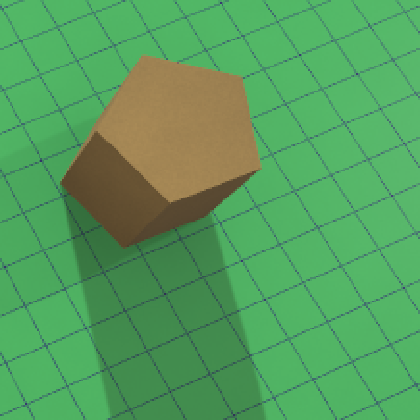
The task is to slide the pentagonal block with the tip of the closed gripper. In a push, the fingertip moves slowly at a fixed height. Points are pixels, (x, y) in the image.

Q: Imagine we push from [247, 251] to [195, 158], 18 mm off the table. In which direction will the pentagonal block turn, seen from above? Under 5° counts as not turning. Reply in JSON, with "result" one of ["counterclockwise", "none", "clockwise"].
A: {"result": "counterclockwise"}
